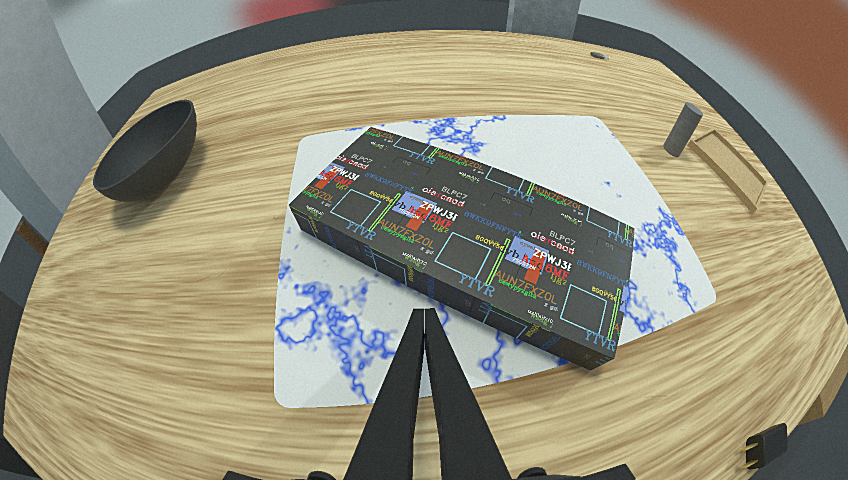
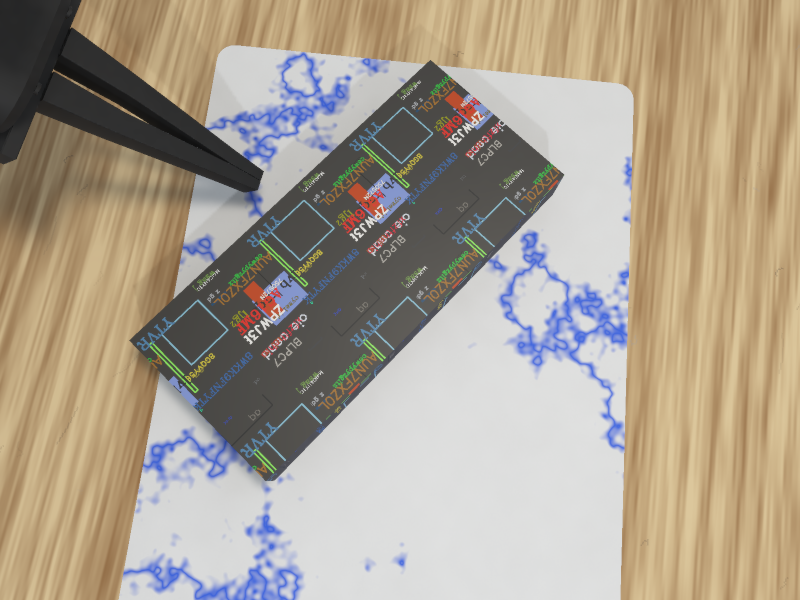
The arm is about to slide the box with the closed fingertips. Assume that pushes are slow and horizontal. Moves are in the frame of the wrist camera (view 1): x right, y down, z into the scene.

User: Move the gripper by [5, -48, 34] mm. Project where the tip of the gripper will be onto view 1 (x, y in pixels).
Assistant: [432, 224]

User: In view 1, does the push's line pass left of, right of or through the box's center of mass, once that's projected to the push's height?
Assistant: Left of it

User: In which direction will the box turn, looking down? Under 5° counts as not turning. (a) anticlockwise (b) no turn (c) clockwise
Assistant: c
